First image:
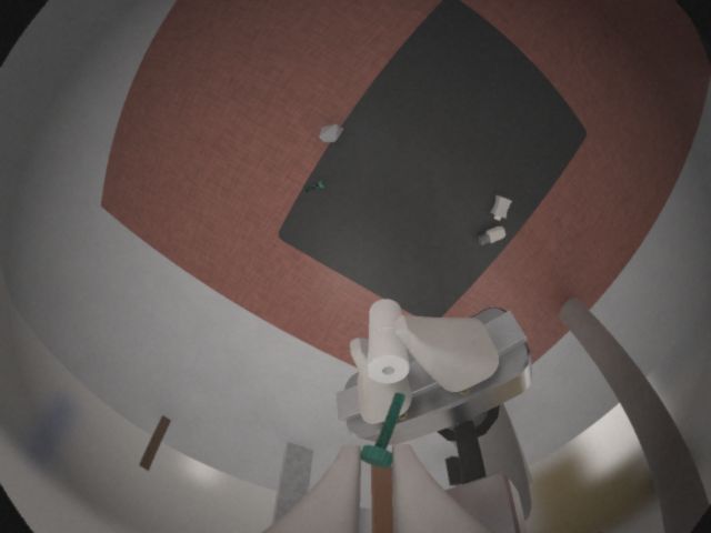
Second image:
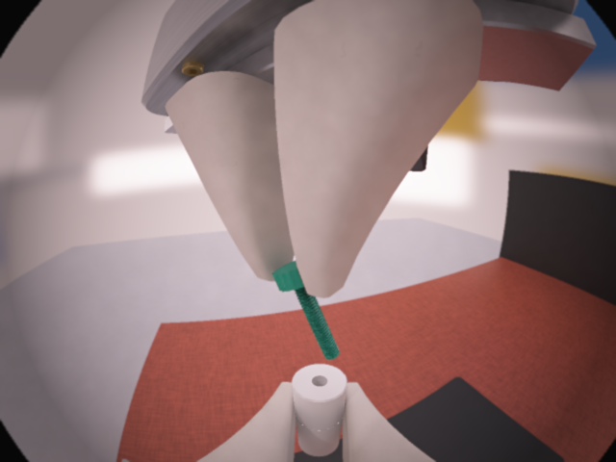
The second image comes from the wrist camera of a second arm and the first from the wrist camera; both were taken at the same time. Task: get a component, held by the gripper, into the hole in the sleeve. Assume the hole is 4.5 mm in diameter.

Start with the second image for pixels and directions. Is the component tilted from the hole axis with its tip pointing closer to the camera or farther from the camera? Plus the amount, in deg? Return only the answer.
3° closer
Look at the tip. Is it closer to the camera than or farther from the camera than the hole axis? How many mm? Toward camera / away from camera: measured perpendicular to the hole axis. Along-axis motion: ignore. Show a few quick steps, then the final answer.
The second image: tip at (332, 355), hole at (319, 380)
The first image: tip at (400, 395), hole at (388, 370)
Let g be the gap along the axis, d the offset away from the second image's camera, and s the offset to the right in the second image
s ≈ 3.1 mm
In the second image it looks 6.6 mm out along the axis: 0.68 g + 0.74 d - 0.03 s = 6.6
In the first image it looks 8.6 mm out along the axis: 0.73 g - 0.6 d - 0.31 s = 8.6
Solving: g = 11.7 mm, d = -1.7 mm
=> 1.7 mm closer
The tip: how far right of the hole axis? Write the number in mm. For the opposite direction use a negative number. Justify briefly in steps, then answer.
Tip at (332, 355), hole at (319, 380)
Gap along the axis ≈ 11.7 mm
Pushed straight in, it lands at (330, 385)
Its miss has a component of 11.4 px right
Scale that way ≈ 3.61 px/mm
Offset = 11.4 / 3.61 = 3.2 mm
=> 3.2
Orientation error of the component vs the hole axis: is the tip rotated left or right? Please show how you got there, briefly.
Tip at (332, 355)
20 mm back along its center line: (301, 285)
If it were straight, that would be at (335, 281)
The difference has a component of 34.1 px left
At about 4.71 px/mm, that's 34.1 / 4.71 = 7.2 mm
Its tail end leans asin(7.2 / 20) = 21° that way, so its tip points right
=> Right
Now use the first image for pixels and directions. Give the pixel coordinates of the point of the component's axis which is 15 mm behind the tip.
(385, 434)
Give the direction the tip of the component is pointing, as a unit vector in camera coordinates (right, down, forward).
[0.37, -0.55, 0.75]
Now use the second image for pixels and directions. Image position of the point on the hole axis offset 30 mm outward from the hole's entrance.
(320, 286)
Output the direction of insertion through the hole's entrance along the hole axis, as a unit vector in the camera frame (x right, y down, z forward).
[0.01, 0.98, 0.20]
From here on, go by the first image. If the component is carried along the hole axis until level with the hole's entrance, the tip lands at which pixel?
(398, 370)
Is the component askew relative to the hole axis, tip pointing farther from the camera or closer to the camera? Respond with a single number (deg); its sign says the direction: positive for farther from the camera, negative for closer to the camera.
-7
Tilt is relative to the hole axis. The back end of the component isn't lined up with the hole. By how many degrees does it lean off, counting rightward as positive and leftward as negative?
-20°
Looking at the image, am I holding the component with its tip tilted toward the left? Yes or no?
No
